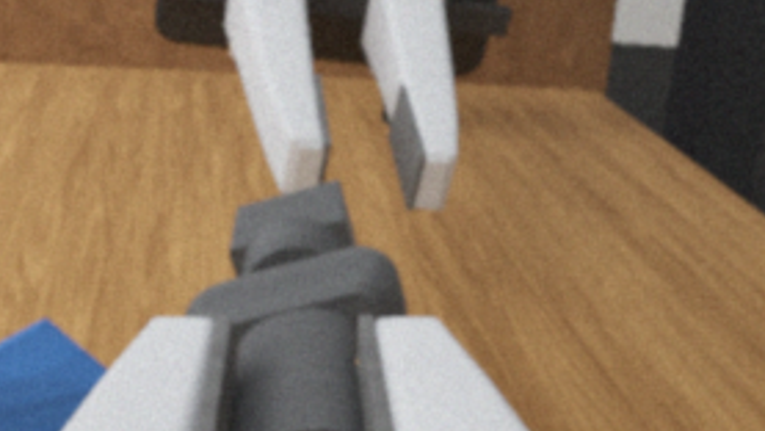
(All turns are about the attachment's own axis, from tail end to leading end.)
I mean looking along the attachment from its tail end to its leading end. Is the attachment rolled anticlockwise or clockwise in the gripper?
anticlockwise
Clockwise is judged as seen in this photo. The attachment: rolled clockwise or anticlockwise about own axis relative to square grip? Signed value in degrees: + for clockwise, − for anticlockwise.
-16
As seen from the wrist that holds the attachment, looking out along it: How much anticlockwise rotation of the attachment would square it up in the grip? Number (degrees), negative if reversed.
-16
